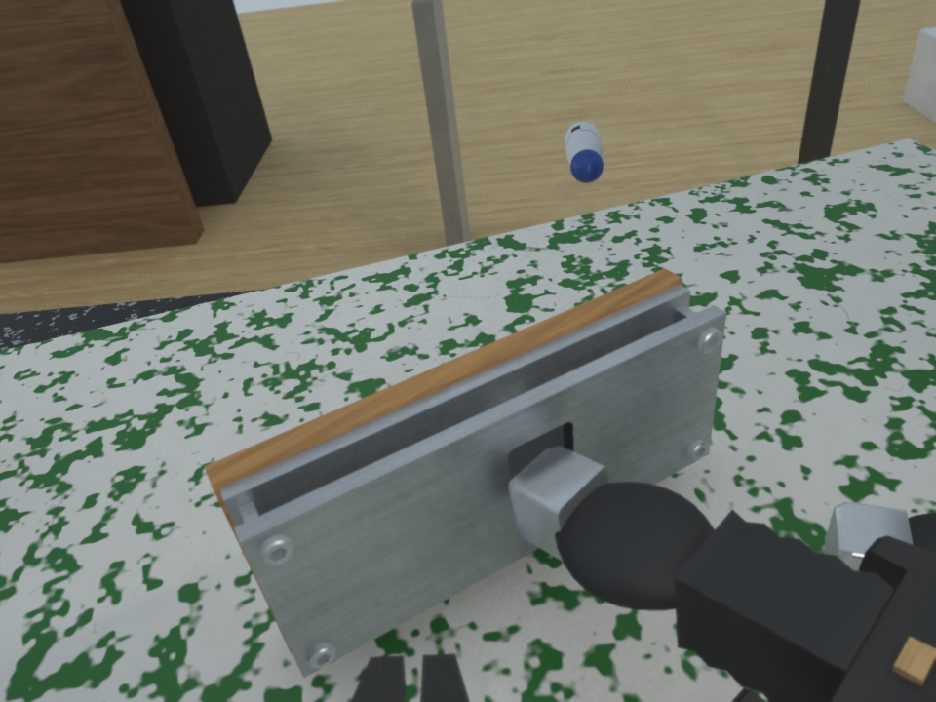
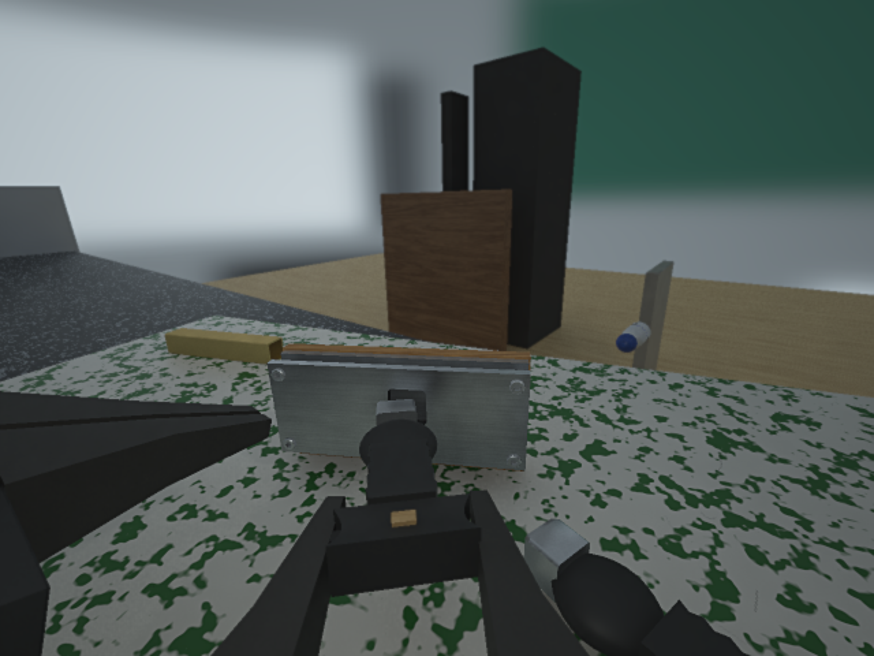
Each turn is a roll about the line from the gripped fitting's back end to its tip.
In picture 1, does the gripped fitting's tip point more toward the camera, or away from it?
away
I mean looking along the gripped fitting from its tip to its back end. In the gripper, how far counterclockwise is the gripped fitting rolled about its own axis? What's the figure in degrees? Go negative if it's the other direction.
0
